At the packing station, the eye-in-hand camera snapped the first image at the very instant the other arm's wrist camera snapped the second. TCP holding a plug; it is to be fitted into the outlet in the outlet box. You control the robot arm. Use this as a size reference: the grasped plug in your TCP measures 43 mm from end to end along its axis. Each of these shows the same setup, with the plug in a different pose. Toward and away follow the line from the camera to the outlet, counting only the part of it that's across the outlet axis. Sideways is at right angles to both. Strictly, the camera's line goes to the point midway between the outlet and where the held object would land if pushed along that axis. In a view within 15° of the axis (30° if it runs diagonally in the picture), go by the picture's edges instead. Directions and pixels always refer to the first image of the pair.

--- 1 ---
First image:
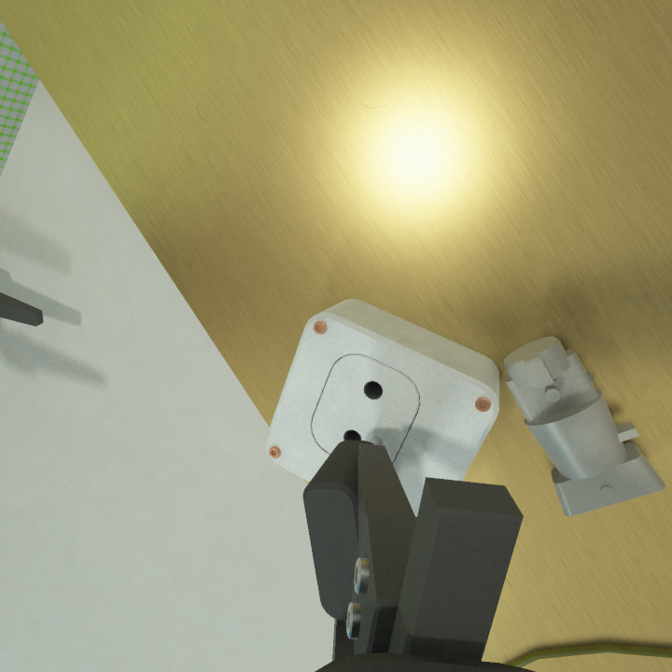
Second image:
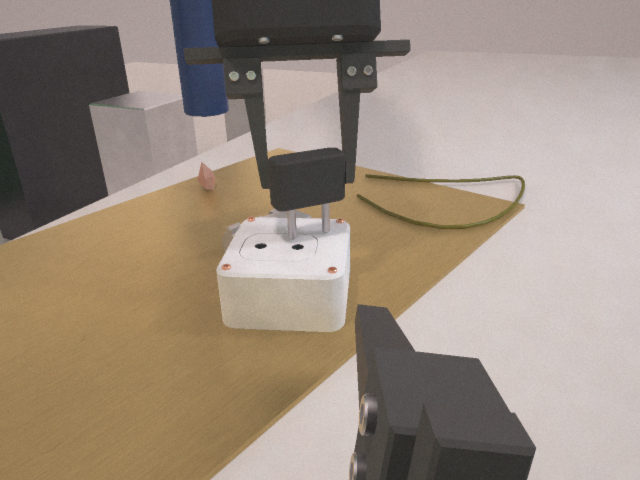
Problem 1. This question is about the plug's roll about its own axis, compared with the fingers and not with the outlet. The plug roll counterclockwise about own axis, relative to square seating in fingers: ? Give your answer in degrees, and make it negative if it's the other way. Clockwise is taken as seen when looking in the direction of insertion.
+16

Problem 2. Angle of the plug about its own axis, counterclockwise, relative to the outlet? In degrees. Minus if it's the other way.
+29

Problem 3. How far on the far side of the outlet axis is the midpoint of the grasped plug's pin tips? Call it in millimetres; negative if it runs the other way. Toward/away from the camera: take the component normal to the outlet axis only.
+13

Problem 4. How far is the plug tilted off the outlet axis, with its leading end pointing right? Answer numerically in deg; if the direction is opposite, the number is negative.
0

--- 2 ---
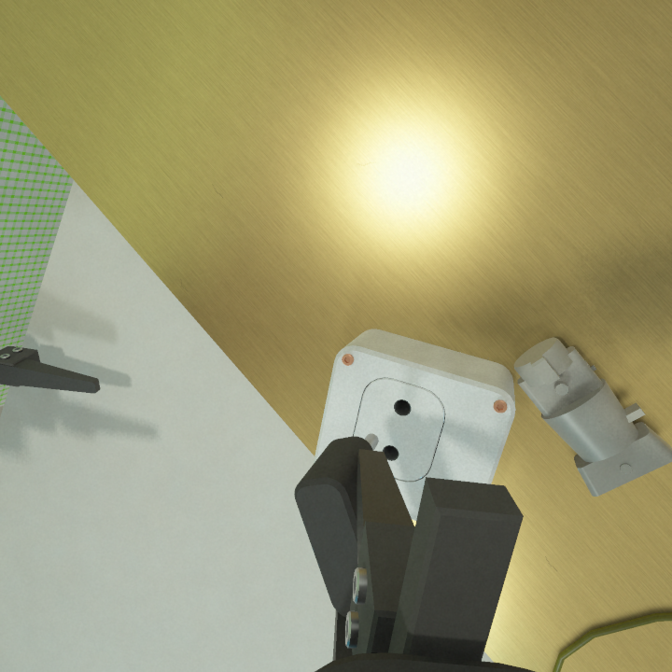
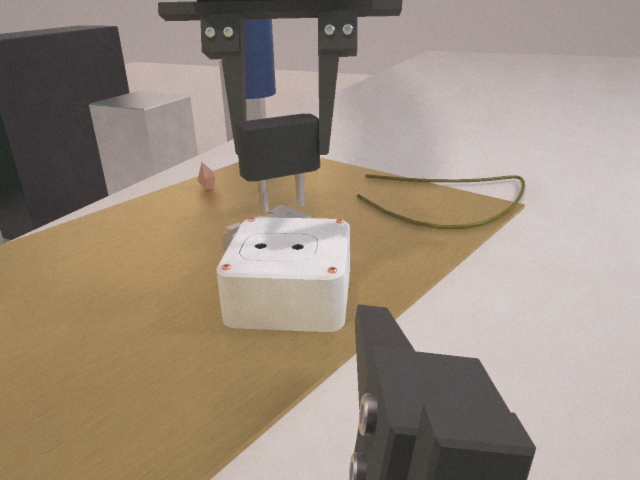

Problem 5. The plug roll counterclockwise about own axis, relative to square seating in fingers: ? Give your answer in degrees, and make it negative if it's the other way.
+27

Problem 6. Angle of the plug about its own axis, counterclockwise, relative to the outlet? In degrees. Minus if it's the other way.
+31

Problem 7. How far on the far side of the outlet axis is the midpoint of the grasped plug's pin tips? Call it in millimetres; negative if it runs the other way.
+3

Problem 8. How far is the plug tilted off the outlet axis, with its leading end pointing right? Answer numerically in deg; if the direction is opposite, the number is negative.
0

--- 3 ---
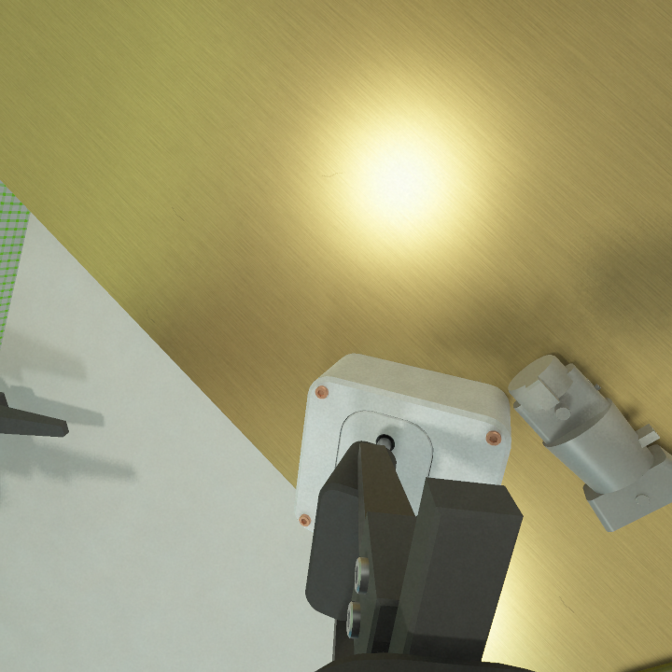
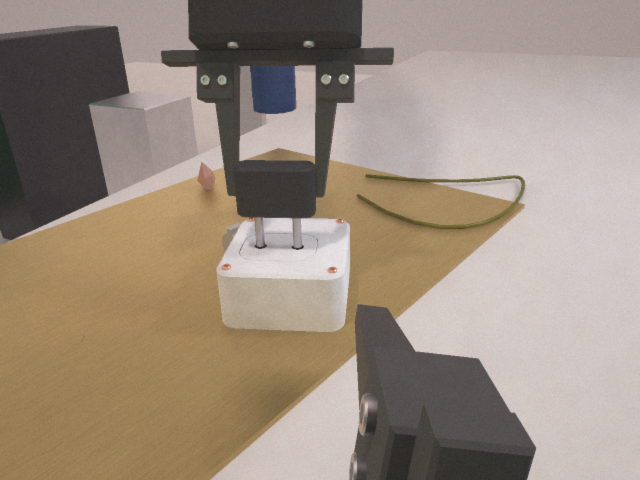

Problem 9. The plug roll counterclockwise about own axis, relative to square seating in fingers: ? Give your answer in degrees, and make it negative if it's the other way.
0

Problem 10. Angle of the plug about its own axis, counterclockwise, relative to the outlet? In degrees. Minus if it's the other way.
0

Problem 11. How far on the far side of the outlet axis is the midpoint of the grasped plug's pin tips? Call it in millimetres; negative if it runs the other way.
0

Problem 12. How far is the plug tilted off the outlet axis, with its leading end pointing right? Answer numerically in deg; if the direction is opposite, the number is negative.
0

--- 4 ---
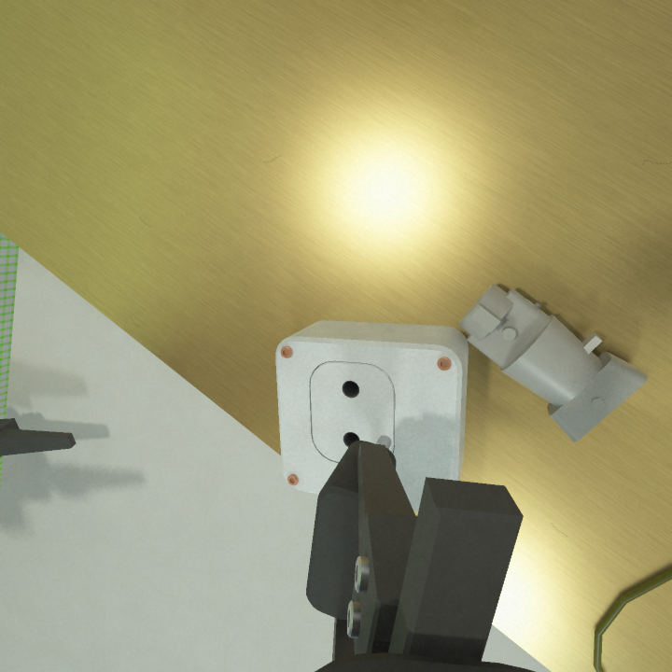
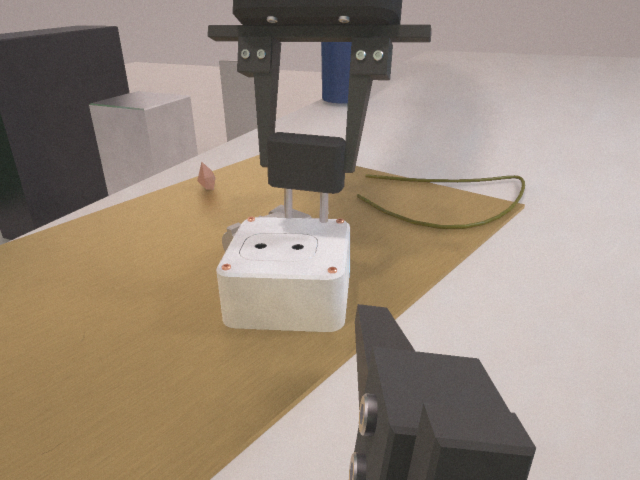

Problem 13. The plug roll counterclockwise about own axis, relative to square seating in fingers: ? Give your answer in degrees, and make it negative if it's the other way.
0

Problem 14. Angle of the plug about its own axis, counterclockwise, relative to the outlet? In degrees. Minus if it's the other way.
-9

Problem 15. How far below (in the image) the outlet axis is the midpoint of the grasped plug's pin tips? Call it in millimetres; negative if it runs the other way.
+12

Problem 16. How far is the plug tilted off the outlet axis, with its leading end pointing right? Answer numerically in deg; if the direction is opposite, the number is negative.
0

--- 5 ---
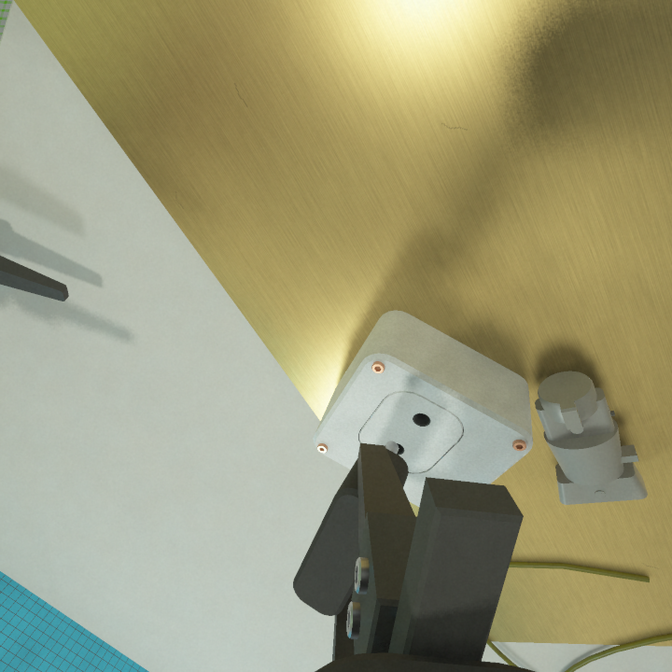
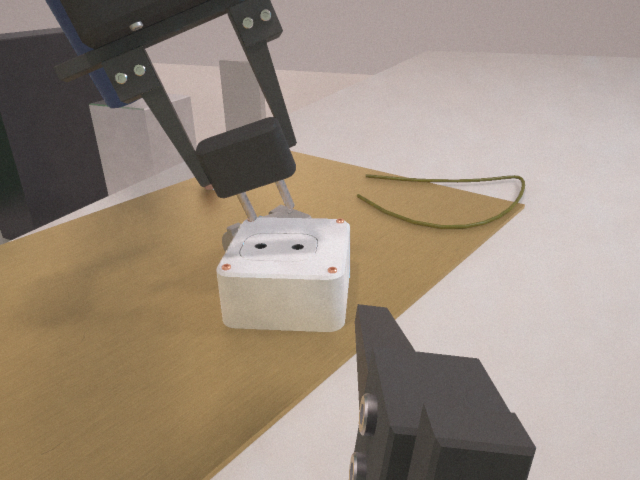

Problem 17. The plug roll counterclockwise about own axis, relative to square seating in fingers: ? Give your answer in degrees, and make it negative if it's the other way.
-15

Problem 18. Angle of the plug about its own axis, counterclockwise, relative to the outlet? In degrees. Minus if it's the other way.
+8

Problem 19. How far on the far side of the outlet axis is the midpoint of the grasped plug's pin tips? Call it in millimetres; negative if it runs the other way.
-3

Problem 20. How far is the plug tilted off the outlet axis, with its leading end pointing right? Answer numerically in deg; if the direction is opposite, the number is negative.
+6
